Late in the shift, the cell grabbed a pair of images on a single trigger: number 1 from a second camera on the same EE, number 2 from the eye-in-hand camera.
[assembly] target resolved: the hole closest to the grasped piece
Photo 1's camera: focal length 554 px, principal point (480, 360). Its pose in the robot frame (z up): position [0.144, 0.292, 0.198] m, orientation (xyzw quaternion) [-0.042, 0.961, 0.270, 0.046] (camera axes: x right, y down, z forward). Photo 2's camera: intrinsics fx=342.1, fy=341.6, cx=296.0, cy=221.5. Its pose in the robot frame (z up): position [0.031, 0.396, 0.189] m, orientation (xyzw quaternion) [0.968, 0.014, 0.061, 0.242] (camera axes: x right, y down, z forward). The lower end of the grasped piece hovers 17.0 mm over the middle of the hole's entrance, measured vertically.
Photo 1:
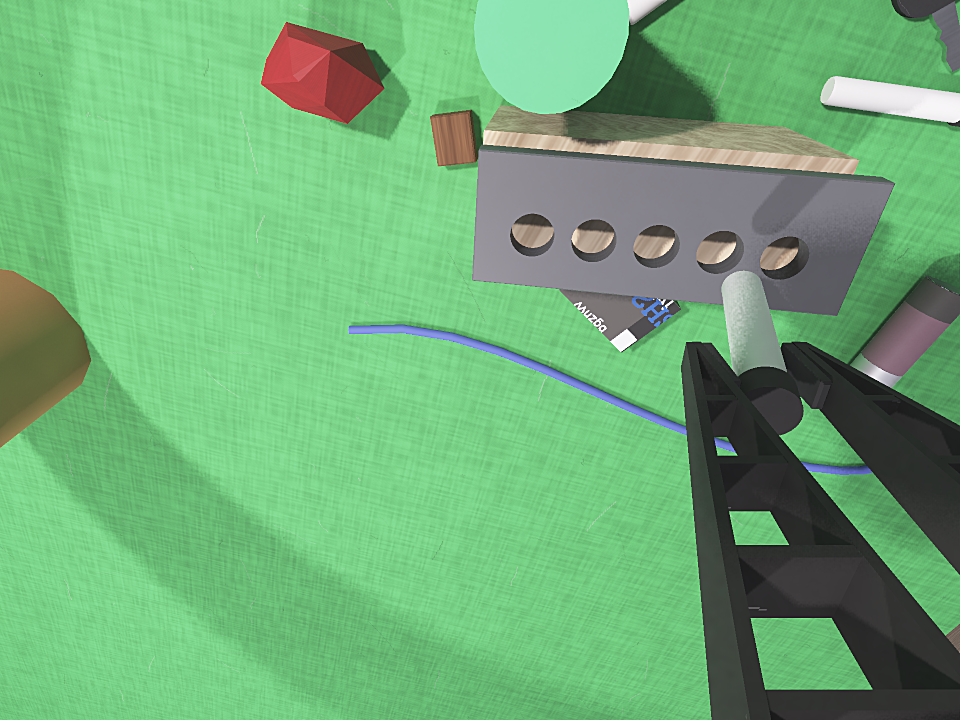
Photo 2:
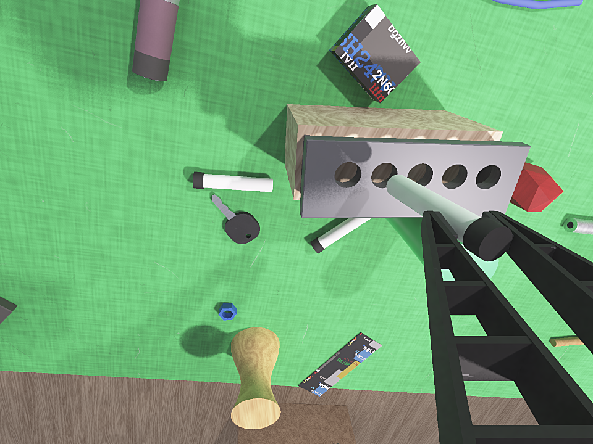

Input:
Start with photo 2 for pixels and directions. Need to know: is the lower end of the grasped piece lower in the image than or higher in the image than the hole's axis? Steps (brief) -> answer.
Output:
Tip at (395, 184), hole at (384, 175)
Gap along the axis ≈ 17.0 mm
Pushed straight in, it lands at (381, 170)
Its miss has a component of 5.3 px toward the top of the picture
Scale that way ≈ 2.08 px/mm
Offset = 5.3 / 2.08 = 2.5 mm
Answer: Higher
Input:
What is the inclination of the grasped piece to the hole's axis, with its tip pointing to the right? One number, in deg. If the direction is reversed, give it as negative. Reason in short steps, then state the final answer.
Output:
Tip at (395, 184)
50 mm back along its center line: (488, 240)
If it were straight, that would be at (459, 249)
The difference has a component of 29.4 px to the right
At about 3.3 px/mm, that's 29.4 / 3.3 = 8.9 mm
Its tail end leans asin(8.9 / 50) = 10° that way, so its tip points to the left
Answer: -10
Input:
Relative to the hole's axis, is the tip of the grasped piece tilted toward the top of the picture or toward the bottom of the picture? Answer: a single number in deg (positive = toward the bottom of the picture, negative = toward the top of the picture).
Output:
+2
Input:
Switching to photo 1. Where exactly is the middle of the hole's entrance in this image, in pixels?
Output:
(719, 252)
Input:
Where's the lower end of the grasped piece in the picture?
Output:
(741, 286)
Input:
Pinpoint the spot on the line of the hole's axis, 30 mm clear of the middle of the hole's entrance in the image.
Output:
(753, 298)
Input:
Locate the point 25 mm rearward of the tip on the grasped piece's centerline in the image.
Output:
(751, 335)
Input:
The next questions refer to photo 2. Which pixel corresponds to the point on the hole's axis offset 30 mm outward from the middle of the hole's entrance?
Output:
(410, 203)
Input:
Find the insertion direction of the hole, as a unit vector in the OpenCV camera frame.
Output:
[-0.11, -0.47, 0.88]
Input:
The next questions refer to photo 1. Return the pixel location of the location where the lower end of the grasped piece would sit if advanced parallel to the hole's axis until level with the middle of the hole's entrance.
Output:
(723, 261)
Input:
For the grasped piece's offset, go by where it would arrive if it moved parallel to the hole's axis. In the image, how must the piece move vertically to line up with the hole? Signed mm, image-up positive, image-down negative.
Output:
+2.6 mm
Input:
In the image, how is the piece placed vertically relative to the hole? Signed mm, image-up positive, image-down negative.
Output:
-2.6 mm
